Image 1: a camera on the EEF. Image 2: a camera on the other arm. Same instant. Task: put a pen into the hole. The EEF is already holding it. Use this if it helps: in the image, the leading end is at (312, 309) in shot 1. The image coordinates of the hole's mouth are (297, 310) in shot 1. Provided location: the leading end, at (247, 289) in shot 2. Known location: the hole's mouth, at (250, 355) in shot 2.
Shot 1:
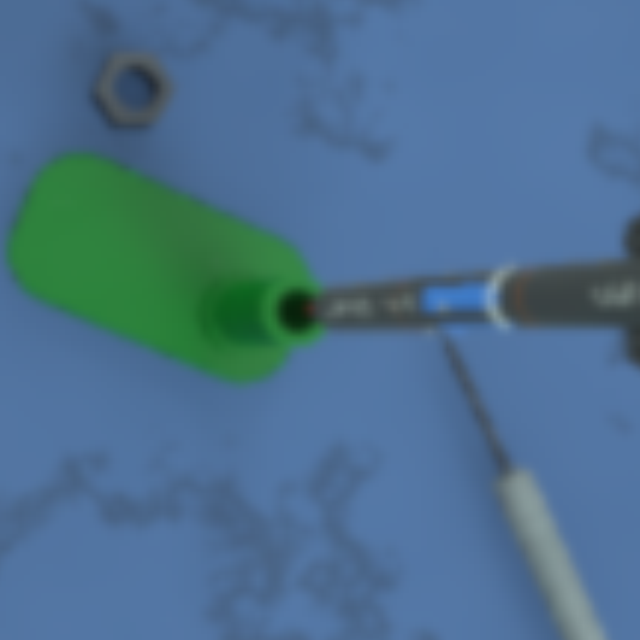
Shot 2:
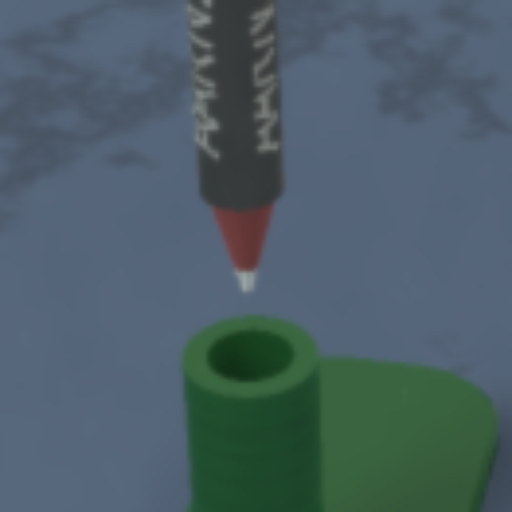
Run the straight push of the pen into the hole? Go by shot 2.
Yes. It's lined up and straight, so slide it straight in.
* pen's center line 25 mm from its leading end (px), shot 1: (360, 307)
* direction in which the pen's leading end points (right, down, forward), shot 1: [-0.29, -0.01, 0.96]
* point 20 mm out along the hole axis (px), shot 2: (242, 199)
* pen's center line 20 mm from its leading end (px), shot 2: (239, 128)
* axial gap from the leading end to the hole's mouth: 8.6 mm
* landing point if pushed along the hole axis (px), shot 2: (250, 355)
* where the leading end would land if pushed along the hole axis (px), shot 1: (297, 310)
